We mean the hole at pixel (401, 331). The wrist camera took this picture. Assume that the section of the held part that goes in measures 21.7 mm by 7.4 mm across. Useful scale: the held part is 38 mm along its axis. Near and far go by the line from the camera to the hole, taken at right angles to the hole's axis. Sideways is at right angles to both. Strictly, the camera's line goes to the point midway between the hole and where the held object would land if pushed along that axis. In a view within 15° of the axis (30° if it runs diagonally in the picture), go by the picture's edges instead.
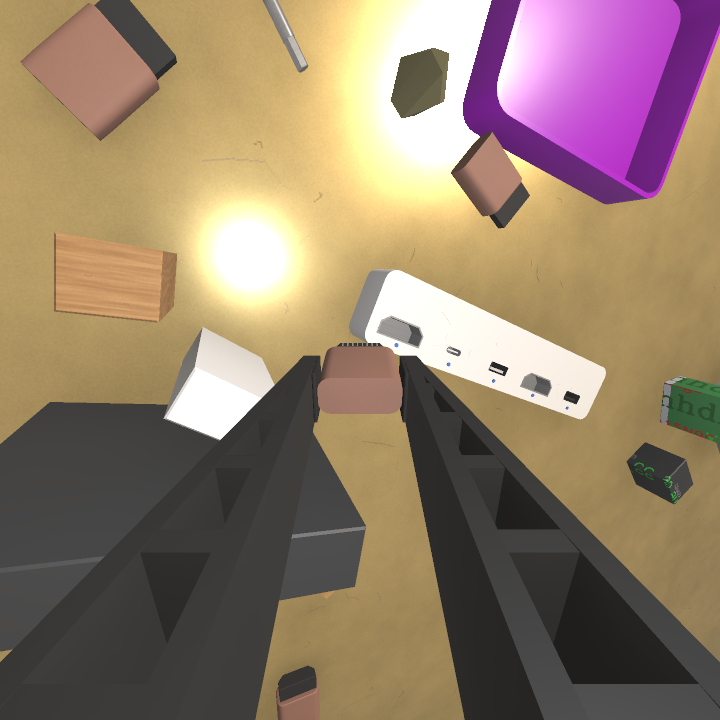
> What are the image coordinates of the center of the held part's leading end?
(359, 351)
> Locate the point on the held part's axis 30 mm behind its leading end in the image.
(359, 384)
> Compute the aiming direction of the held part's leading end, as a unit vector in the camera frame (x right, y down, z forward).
[0.00, -0.36, 0.93]
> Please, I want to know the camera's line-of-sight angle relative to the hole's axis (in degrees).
29 deg
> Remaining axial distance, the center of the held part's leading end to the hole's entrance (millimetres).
17.8 mm
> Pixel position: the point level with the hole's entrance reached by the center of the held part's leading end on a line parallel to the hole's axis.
(345, 342)
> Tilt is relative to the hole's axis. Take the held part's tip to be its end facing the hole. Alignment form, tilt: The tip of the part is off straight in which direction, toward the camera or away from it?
The tip is off straight by 16° away from the camera.
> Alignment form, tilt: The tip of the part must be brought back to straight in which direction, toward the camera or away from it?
The tip must be brought back 16° toward the camera.
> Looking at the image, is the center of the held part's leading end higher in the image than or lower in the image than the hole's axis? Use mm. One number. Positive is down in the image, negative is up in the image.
15.4
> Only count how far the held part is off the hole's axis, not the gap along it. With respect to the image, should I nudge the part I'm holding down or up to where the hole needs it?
up
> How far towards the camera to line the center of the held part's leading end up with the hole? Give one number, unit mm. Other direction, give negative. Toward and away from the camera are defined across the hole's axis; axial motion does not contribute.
-22.8
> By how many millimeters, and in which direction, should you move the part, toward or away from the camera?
22.8 mm away from the camera
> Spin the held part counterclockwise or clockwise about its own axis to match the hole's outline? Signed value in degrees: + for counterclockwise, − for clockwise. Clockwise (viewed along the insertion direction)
-24
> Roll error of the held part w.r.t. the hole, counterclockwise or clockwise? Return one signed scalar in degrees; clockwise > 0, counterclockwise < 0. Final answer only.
-24
